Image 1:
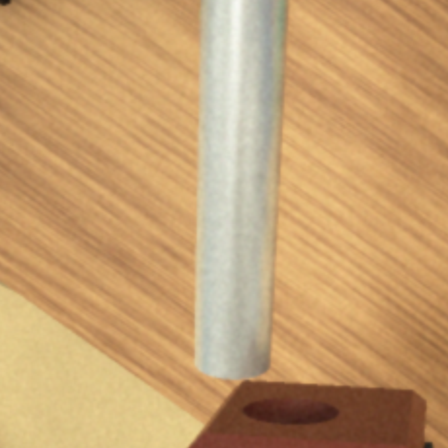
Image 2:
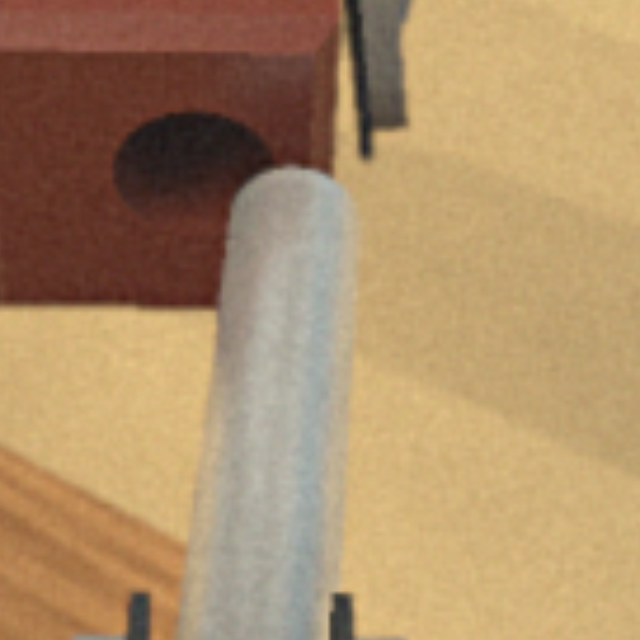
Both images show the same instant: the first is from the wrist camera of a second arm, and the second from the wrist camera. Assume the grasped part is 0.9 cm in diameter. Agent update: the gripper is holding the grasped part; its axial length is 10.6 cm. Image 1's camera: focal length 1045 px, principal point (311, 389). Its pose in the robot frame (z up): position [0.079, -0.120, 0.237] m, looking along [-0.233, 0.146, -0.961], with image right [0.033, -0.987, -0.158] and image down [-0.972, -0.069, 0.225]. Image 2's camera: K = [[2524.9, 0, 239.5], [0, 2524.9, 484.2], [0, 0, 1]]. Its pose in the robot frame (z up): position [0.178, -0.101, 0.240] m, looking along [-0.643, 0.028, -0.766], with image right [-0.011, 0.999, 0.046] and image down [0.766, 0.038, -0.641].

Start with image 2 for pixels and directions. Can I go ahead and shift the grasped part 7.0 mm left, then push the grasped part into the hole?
No. Swing the grasped part's tail end 3 degrees right and 11 degrees away from the camera, pivoting on its tip. Then make that move, and slide it straight in.

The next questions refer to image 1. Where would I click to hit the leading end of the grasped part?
(232, 363)

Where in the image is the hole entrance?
(290, 410)

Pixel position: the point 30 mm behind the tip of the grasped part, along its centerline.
(241, 102)

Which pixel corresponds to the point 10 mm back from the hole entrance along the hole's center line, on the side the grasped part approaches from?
(293, 327)

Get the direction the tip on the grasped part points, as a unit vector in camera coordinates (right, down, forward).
[-0.06, 0.90, 0.44]

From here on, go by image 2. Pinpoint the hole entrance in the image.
(194, 174)

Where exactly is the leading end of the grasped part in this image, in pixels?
(294, 224)

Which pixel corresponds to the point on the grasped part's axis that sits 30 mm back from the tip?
(269, 495)

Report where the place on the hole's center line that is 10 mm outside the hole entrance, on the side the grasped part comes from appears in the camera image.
(191, 273)

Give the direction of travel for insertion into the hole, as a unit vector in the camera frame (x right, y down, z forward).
[0.01, -0.75, 0.66]

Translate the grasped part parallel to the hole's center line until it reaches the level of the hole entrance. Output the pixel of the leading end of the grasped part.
(294, 170)

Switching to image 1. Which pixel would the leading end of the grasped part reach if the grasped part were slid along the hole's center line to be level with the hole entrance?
(232, 408)

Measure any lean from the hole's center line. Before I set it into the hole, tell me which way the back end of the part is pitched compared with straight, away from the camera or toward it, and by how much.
Toward the camera by 11°
